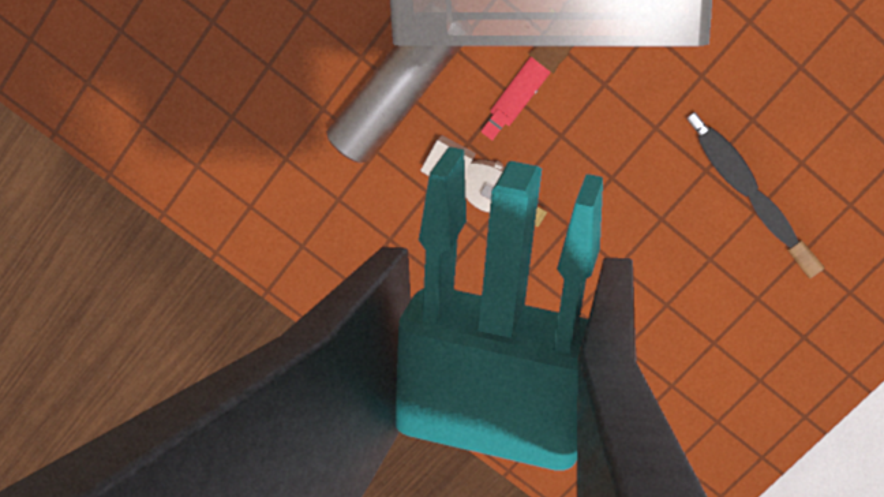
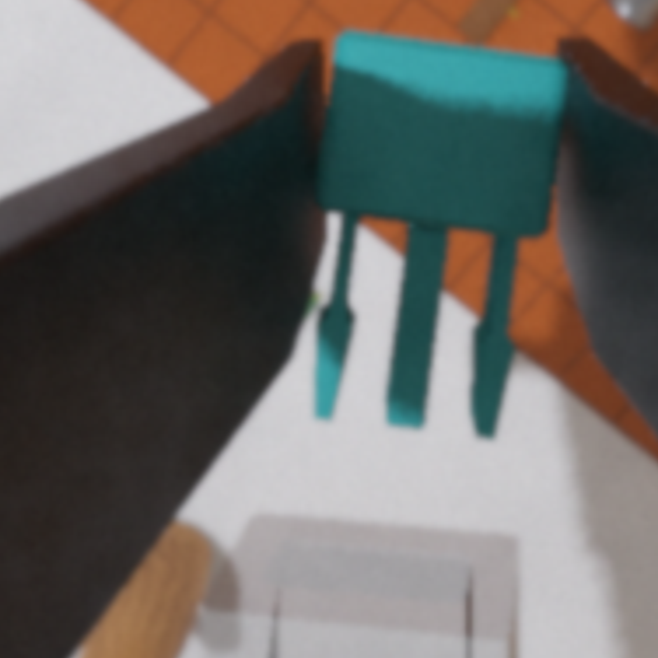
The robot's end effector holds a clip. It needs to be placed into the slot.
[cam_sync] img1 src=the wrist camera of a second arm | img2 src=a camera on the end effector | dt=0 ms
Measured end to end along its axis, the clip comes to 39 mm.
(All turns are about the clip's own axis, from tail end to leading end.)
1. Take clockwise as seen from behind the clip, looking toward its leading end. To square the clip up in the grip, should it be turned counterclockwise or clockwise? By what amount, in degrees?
4° clockwise

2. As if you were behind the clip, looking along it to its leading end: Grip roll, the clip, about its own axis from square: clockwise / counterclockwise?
counterclockwise

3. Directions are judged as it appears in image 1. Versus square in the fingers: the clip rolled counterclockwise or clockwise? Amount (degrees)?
4° clockwise

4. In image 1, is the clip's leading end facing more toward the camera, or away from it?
toward

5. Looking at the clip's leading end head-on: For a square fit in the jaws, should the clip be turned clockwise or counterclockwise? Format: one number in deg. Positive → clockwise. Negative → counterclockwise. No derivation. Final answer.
-4
